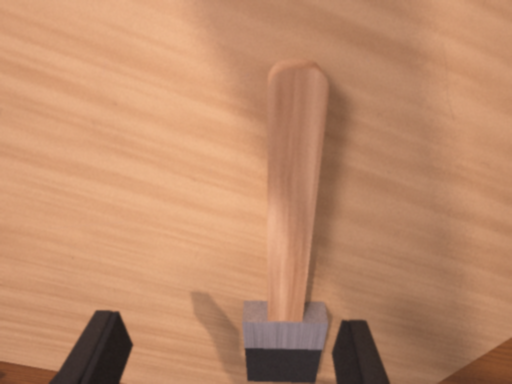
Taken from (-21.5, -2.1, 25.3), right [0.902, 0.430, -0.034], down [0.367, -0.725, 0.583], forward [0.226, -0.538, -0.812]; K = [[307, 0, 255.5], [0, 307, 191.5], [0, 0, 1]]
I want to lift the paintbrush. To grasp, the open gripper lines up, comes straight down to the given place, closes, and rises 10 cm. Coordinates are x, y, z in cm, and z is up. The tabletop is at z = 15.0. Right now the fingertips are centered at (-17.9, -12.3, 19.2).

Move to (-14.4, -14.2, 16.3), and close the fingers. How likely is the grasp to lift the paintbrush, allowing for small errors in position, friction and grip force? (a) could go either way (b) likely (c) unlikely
a

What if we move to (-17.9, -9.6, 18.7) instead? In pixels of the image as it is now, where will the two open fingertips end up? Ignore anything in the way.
(149, 275) and (379, 283)

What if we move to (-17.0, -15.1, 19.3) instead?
(134, 367) and (315, 375)
